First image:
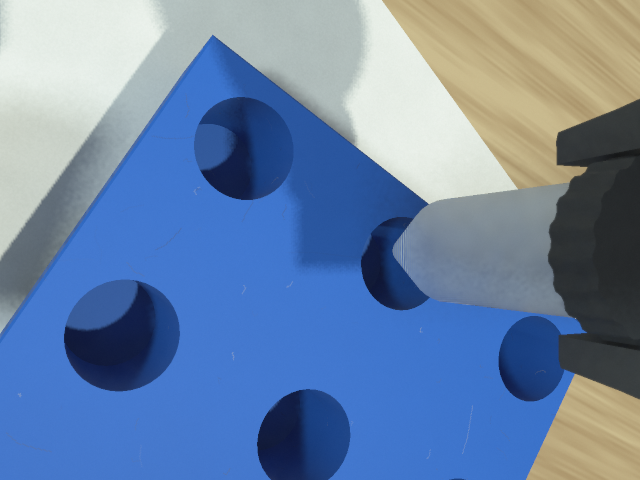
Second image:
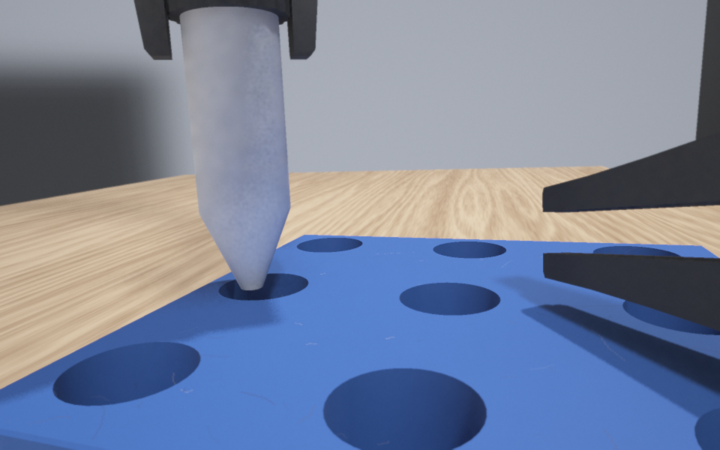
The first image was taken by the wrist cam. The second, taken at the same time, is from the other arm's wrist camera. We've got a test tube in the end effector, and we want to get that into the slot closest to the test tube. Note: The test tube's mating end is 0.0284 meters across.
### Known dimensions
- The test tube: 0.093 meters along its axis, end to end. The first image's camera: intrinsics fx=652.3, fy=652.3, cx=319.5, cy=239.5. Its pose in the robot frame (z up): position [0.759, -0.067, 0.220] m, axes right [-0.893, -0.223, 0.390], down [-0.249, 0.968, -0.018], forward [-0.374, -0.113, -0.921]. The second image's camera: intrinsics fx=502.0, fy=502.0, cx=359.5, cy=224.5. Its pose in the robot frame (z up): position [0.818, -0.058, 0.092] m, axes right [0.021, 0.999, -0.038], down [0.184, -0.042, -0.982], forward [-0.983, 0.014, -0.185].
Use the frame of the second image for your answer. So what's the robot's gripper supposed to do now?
Shift the test tube 0.0039 m right. Then guide it straight in.
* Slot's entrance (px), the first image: x=402, y=263
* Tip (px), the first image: x=402, y=250
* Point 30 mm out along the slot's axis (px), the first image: x=459, y=265
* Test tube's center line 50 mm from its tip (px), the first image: x=508, y=250
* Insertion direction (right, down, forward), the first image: [-0.39, 0.02, 0.92]
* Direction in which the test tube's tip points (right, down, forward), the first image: [-0.39, 0.02, 0.92]
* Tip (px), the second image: x=252, y=286
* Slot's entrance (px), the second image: x=264, y=285
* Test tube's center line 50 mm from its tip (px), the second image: x=239, y=131
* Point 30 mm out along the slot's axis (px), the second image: x=257, y=195
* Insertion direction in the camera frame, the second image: [0.04, 0.98, 0.18]
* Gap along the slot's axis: 0.0002 m
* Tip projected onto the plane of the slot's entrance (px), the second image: x=252, y=287
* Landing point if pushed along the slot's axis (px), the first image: x=402, y=250
